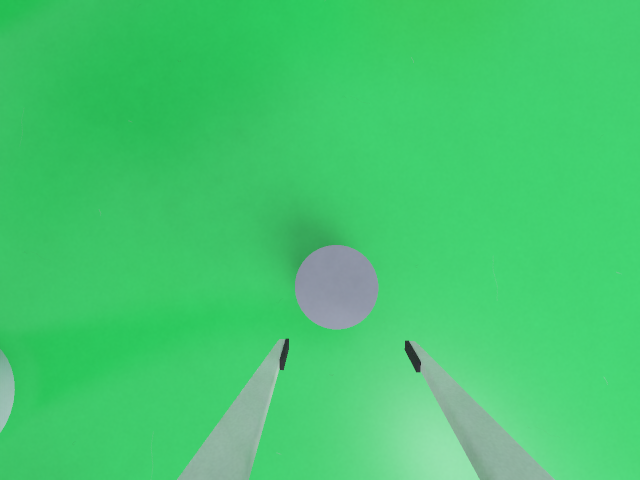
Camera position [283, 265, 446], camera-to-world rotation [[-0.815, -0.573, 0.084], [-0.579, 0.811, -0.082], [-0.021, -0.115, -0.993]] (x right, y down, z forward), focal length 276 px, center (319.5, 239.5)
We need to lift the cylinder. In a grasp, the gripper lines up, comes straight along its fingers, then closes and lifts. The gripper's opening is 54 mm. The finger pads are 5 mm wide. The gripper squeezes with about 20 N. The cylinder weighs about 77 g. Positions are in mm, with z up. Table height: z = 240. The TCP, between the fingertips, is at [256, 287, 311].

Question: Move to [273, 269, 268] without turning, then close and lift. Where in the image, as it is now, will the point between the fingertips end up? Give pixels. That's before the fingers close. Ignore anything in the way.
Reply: [335, 285]

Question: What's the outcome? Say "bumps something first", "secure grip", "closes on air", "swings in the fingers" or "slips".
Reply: secure grip
